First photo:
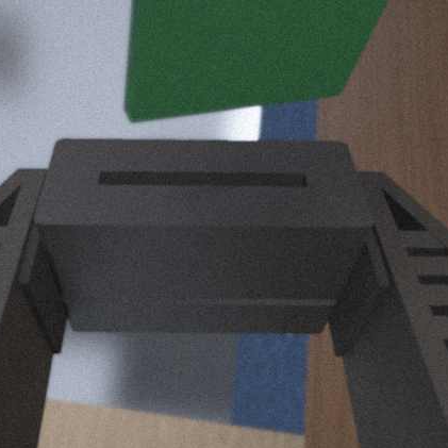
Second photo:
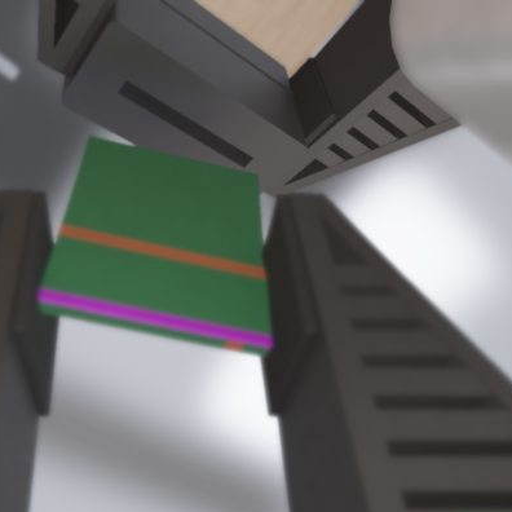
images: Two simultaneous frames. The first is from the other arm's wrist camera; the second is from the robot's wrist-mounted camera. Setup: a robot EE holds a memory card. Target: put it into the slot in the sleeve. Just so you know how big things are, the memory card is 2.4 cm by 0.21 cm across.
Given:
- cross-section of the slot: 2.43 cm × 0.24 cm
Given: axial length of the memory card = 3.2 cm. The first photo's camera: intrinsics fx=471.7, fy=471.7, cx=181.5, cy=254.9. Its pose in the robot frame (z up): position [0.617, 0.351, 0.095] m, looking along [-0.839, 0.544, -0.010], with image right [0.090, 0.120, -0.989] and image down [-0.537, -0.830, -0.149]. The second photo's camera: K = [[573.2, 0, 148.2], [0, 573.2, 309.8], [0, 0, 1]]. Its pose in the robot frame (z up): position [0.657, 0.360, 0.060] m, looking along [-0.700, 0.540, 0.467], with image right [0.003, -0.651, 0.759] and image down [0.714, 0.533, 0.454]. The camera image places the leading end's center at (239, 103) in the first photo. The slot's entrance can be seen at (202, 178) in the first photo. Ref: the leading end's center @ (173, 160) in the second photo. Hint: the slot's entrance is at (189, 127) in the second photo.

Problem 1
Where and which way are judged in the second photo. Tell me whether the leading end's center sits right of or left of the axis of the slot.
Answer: left
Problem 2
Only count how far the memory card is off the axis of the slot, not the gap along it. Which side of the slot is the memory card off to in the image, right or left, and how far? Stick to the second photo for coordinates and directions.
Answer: Left, 2.7 mm
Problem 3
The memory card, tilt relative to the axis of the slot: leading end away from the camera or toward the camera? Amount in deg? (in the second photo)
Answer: away, 8.4 deg
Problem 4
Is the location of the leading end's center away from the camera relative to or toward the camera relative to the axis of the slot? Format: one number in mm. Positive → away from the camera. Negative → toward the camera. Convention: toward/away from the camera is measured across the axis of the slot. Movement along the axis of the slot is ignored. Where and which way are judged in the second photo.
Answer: -2.0
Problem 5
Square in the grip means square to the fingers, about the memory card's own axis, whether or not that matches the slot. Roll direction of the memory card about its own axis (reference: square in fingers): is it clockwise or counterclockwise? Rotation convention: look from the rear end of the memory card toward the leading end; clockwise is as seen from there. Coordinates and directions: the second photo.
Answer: clockwise
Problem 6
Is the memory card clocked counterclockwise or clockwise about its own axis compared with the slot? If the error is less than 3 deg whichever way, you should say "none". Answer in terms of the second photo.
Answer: counterclockwise
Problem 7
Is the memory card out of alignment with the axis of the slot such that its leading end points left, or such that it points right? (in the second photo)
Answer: right
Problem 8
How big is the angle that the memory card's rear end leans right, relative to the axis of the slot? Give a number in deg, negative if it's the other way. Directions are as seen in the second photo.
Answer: -4.6
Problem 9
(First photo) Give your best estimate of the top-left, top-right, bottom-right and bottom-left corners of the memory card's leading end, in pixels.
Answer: (123, 110), (329, 85), (339, 97), (130, 125)
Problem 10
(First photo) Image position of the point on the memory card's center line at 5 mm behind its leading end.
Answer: (253, 58)
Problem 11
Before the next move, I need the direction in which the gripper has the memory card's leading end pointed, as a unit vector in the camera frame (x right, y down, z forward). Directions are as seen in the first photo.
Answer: [-0.16, 0.58, 0.80]
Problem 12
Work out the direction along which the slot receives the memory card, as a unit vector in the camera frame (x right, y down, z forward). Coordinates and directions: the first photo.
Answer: [-0.01, 0.63, 0.77]
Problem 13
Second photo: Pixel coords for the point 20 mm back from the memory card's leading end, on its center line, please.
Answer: (163, 253)
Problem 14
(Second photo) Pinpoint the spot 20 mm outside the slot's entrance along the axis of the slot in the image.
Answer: (196, 221)
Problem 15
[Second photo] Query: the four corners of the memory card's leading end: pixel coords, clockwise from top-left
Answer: (89, 134), (258, 173), (253, 185), (87, 148)
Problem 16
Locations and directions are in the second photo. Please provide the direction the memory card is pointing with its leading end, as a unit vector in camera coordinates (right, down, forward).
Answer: [0.09, -0.71, 0.69]
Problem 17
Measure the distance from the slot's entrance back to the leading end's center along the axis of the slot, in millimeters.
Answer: 9.9 mm
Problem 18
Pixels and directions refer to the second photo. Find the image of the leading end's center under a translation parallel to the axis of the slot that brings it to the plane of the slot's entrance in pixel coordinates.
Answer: (171, 117)
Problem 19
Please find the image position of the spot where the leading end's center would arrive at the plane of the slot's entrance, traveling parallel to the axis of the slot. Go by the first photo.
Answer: (230, 178)
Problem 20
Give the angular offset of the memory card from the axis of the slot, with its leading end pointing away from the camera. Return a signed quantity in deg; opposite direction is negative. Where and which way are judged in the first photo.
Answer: +2.6
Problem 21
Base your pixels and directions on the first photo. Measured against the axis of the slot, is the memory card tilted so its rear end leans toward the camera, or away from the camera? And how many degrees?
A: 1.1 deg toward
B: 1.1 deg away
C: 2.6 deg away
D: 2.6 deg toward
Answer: D
